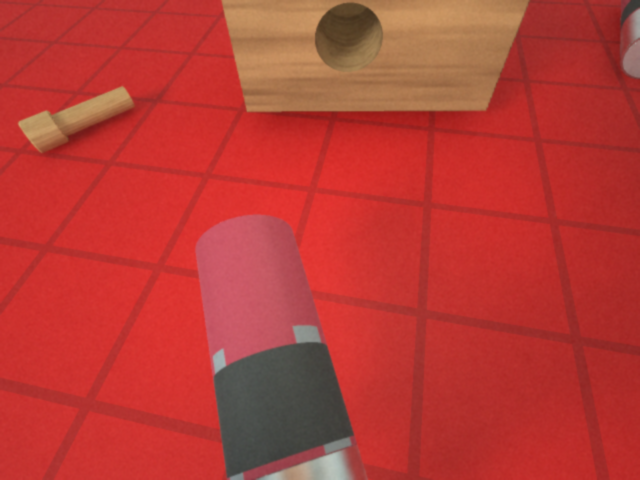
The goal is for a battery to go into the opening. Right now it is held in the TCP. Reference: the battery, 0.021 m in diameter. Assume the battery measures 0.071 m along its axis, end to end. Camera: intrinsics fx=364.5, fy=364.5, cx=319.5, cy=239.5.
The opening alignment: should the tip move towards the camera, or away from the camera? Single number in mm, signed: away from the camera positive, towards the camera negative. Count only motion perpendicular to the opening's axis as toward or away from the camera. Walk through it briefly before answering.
Tip at (245, 242), opening at (348, 39)
Gap along the axis ≈ 79.0 mm
Pushed straight in, it lands at (281, 50)
Its miss has a component of 19.0 px away from the camera
Scale that way ≈ 3.0 px/mm
Offset = 19.0 / 3.0 = 6.3 mm
Answer: -6.3

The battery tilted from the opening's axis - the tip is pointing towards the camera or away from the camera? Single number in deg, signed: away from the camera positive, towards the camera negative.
-2

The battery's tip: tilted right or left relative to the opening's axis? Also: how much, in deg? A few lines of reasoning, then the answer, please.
Tip at (245, 242)
30 mm back along its center line: (277, 383)
If it were straight, that would be at (219, 388)
The difference has a component of 56.4 px right
At about 5.8 px/mm, that's 56.4 / 5.8 = 9.7 mm
Its rear end leans asin(9.7 / 30) = 19° that way, so its tip points left
Answer: 19° left

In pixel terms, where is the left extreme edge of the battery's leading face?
(196, 252)

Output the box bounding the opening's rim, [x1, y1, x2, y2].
[314, 2, 382, 71]

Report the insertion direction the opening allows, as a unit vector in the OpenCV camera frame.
[0.04, -0.82, 0.57]

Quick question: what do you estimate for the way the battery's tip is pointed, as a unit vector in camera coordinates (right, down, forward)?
[-0.28, -0.83, 0.49]

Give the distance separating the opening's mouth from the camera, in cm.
13.7 cm

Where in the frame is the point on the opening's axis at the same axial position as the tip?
(351, 235)
